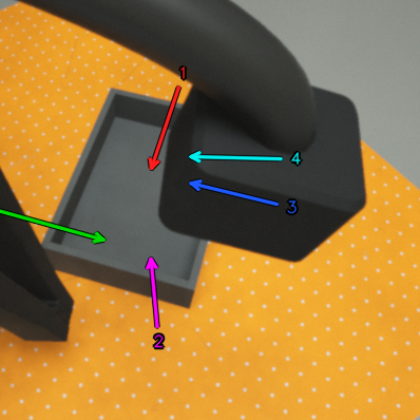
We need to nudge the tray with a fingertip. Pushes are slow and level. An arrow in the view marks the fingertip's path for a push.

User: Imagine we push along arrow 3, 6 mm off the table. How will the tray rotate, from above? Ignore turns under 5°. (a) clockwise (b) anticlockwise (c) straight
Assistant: b
